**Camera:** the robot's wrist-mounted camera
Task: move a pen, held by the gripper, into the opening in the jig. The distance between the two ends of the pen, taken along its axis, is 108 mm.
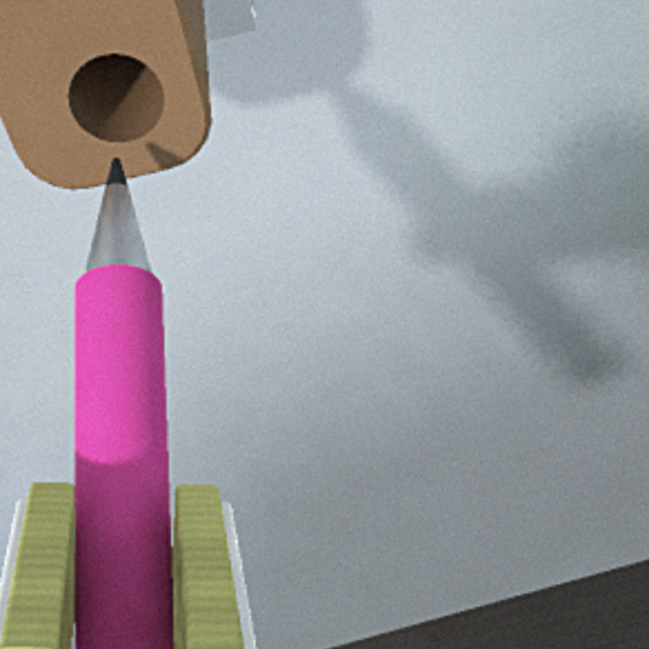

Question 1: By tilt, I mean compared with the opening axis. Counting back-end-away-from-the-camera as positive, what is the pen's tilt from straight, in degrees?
16 degrees

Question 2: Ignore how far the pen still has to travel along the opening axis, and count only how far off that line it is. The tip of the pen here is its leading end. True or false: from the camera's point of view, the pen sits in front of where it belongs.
False

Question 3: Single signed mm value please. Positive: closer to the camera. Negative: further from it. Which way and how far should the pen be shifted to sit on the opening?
4

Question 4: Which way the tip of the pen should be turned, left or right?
It should be turned to the right.
